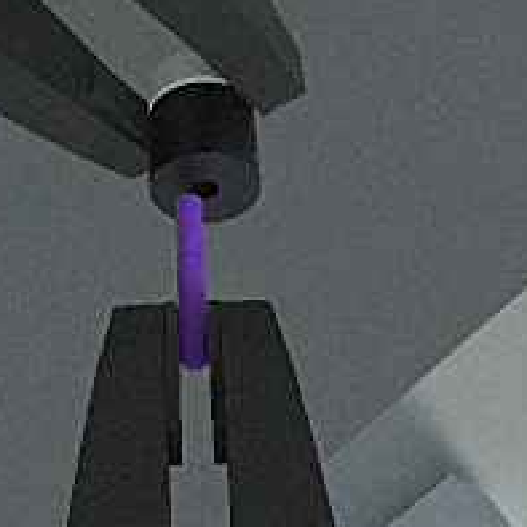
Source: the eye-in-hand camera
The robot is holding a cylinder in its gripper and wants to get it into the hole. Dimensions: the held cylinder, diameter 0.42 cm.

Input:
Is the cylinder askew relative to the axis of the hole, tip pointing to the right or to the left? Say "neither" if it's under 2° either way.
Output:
neither
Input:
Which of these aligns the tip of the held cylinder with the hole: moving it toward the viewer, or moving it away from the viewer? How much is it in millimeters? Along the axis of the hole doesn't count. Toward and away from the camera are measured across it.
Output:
0.0 mm
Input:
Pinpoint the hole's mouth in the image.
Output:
[205, 189]
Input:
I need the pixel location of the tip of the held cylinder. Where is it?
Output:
[187, 198]
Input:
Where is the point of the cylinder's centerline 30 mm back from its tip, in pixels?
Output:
[194, 365]
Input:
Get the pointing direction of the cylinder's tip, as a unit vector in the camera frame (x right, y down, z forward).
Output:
[0.00, -0.77, 0.63]
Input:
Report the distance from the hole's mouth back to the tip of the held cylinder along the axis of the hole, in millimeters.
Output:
1.7 mm
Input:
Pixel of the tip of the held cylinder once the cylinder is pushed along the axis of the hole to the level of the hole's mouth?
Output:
[187, 190]
